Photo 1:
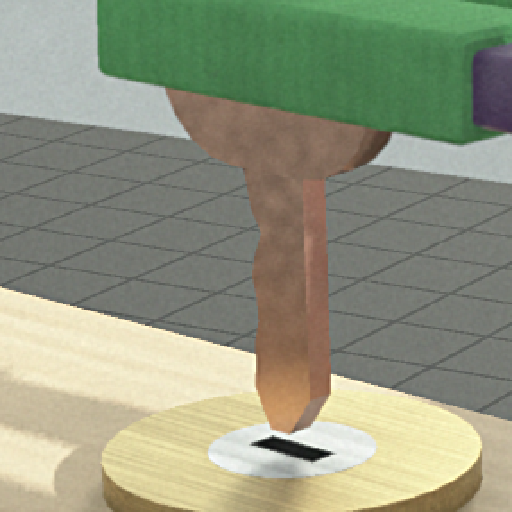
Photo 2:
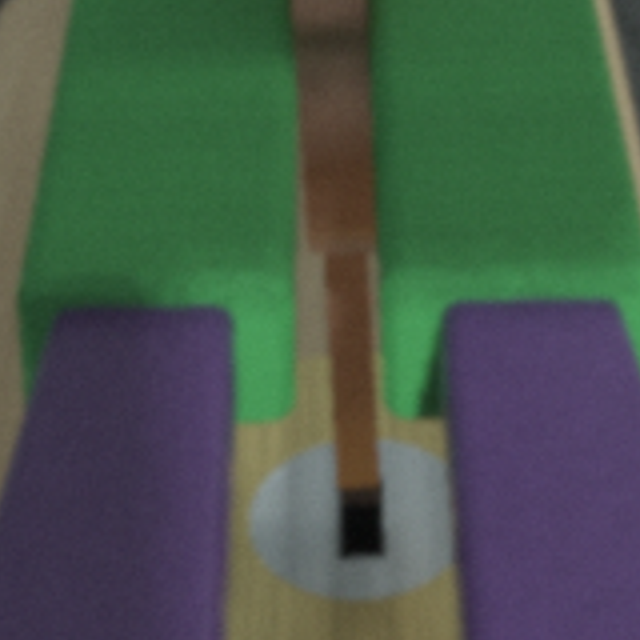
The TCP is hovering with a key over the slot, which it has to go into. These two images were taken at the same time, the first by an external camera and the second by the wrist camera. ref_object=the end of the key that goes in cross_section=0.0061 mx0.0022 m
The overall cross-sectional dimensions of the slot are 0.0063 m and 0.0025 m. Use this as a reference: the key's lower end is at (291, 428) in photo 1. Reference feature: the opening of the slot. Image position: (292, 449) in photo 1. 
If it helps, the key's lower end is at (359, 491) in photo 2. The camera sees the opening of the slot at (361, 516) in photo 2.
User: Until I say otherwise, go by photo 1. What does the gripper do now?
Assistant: It's lined up and straight, so guide it straight in.
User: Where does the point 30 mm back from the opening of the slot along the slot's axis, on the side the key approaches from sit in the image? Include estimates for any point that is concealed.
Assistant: (277, 41)
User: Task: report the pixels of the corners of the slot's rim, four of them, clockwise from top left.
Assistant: (248, 445), (272, 435), (336, 453), (312, 463)
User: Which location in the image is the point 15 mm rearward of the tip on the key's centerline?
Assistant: (283, 227)
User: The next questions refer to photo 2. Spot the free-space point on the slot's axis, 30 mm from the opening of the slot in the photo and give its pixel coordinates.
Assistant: (334, 33)
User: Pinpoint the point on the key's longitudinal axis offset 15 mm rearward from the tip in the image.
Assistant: (347, 259)
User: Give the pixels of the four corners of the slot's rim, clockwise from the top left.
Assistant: (337, 476), (382, 474), (386, 558), (338, 560)
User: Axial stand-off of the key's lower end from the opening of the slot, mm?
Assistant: 1.6 mm
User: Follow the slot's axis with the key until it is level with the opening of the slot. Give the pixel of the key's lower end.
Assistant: (361, 515)
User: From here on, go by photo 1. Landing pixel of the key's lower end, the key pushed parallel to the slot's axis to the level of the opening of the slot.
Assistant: (291, 449)
